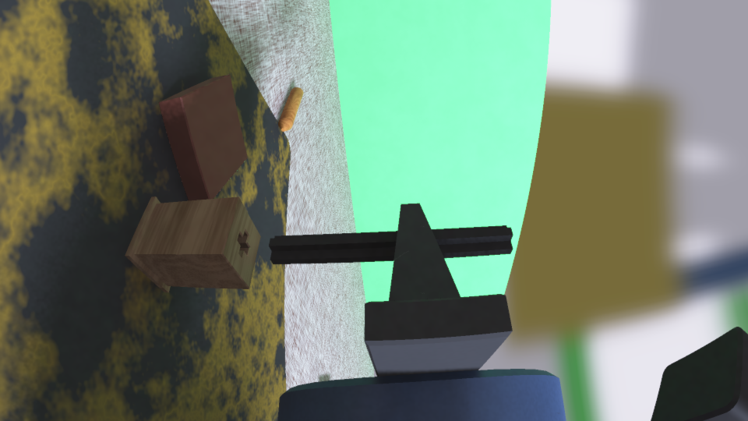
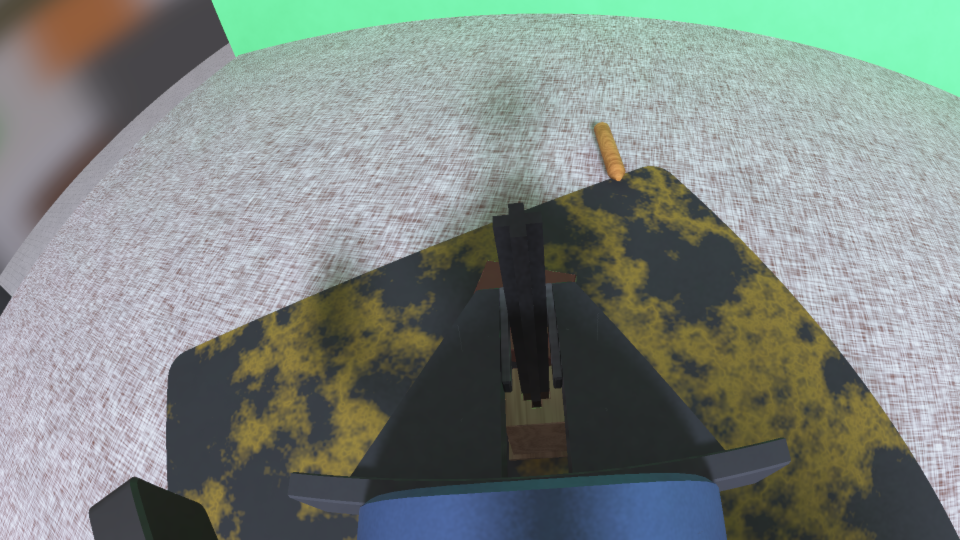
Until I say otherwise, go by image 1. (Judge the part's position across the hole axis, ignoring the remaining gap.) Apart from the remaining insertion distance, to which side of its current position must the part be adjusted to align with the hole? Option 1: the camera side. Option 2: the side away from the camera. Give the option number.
2
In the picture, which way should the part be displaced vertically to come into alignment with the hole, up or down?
Up
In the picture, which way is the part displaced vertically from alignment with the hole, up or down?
Down
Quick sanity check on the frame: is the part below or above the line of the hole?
Below
